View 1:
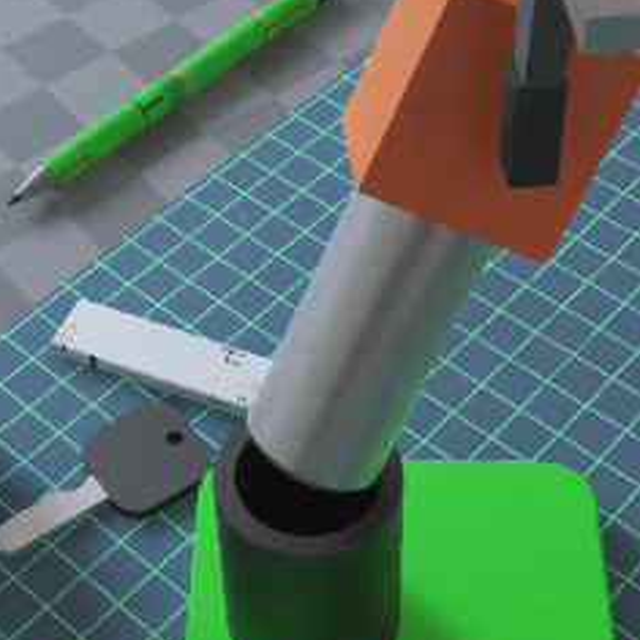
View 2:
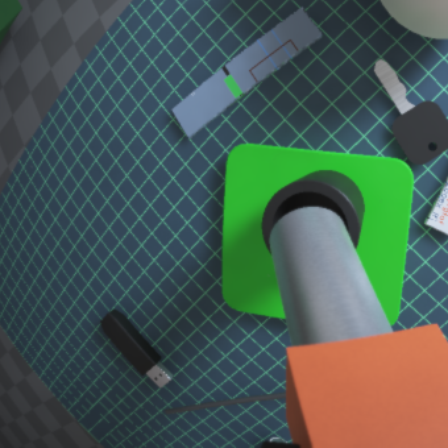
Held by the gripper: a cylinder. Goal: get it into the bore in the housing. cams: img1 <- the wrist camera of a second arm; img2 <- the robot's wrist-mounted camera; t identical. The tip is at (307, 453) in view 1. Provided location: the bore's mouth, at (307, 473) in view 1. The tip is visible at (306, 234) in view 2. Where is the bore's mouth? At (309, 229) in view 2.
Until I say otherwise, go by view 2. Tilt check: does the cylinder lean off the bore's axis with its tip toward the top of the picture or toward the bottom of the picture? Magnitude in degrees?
up, 26.2°
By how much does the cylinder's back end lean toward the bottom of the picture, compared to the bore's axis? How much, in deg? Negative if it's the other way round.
26.2
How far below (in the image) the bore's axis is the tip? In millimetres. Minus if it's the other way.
0.2
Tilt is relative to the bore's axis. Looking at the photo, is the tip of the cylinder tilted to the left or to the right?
To the left.
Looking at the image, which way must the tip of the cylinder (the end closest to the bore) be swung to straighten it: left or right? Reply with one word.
right
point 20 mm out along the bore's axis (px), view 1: (305, 402)
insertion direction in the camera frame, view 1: [0.06, 0.75, 0.66]
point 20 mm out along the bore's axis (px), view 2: (298, 245)
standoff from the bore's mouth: 5.9 mm
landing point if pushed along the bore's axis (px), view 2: (309, 230)
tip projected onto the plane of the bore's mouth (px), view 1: (308, 473)
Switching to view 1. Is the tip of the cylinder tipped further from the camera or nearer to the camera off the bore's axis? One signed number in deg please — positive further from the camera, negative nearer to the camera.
-22.7
